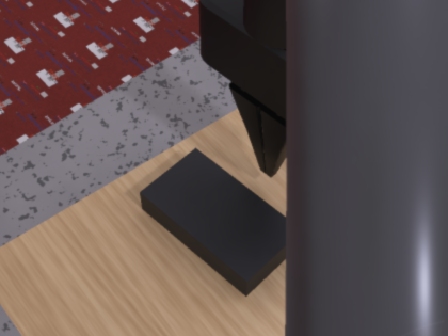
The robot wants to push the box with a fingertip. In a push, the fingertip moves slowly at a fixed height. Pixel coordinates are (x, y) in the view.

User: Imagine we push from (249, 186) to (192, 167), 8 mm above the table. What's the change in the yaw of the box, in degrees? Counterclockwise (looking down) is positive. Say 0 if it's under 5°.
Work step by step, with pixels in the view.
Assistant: In the view, it goes mostly left.
The center of mass is at (219, 219).
The push's line passes above the center of mass.
Pushing left, above the center of mass, turns it counterclockwise.
Answer: 10
